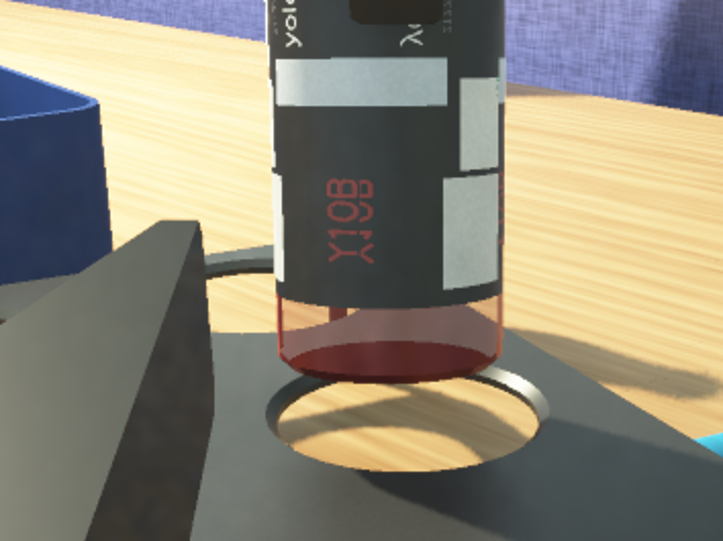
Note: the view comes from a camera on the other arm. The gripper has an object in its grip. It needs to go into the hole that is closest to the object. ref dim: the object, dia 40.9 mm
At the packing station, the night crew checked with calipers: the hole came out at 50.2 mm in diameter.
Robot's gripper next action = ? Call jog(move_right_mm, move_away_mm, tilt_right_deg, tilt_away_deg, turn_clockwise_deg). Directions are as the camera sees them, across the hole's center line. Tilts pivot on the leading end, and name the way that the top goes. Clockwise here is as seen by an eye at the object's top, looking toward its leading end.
jog(3.1, 6.6, 0, -10, 0)
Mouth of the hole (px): (407, 408)
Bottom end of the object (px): (390, 361)
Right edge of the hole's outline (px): (538, 406)
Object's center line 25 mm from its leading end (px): (389, 224)
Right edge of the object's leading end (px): (491, 360)
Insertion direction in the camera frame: [0.01, 0.92, 0.39]
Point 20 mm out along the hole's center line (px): (406, 309)
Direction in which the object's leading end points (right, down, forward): [0.01, 0.97, 0.23]
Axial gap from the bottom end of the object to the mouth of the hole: 12.4 mm
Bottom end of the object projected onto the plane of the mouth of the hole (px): (391, 422)
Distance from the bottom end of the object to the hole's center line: 7.3 mm
